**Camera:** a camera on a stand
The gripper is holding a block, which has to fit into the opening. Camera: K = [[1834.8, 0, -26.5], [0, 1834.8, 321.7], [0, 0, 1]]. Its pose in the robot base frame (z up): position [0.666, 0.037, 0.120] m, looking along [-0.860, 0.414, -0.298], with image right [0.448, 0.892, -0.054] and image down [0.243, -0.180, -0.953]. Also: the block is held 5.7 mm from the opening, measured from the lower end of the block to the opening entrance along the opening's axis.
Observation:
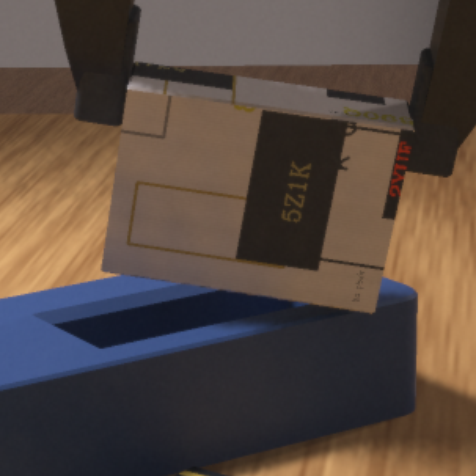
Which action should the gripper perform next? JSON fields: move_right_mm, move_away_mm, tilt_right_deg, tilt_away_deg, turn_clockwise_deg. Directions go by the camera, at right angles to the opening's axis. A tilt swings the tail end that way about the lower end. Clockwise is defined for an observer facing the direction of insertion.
{"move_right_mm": -6.2, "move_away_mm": 3.3, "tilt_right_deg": -10, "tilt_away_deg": 7, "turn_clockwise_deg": -35}
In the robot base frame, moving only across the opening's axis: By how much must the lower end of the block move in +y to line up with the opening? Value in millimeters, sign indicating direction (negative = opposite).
-3.3
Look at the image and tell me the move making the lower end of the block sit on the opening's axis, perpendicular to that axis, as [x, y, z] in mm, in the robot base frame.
[-6.2, -3.3, 0.0]
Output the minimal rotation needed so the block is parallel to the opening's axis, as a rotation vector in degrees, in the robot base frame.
[4, -12, 0]
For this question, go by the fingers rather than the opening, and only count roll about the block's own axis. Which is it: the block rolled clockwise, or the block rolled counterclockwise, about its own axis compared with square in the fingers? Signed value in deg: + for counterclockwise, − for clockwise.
1
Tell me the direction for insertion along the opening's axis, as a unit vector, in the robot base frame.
[0.00, 0.00, -1.00]
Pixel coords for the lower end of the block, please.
(237, 276)
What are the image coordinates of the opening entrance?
(202, 302)
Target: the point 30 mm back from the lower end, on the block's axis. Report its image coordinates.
(266, 114)
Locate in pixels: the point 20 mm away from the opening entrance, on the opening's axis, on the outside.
(200, 193)
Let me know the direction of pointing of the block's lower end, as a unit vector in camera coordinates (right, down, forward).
[-0.10, 0.90, 0.43]
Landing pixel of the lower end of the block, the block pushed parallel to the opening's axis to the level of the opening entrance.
(237, 307)
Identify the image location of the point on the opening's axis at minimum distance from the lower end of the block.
(201, 271)
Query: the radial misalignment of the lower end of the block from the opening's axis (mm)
7.0 mm
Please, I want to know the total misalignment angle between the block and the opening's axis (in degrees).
12°
